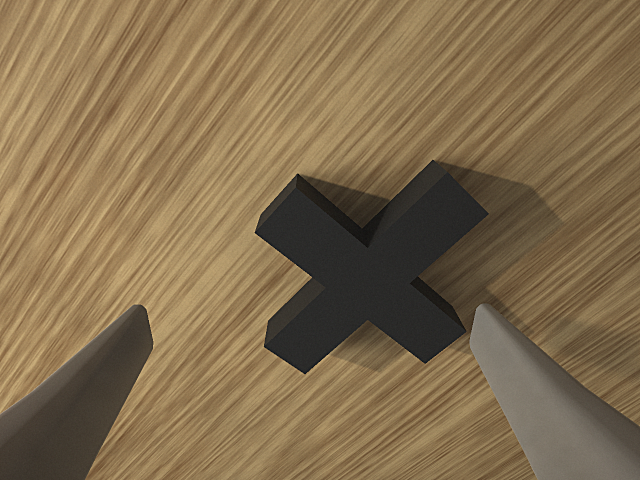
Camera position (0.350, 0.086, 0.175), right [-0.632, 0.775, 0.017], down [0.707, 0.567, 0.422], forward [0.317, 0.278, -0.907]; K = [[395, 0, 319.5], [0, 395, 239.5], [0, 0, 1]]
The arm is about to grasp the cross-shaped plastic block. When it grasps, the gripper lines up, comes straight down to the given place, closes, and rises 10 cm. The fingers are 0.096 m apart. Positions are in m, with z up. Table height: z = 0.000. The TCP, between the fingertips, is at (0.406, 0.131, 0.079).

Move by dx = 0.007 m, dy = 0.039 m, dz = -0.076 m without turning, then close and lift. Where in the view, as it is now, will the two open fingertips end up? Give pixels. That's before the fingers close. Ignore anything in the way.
(269, 281) and (458, 281)

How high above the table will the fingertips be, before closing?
0.003 m

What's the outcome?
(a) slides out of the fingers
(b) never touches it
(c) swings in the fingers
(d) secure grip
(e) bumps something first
d
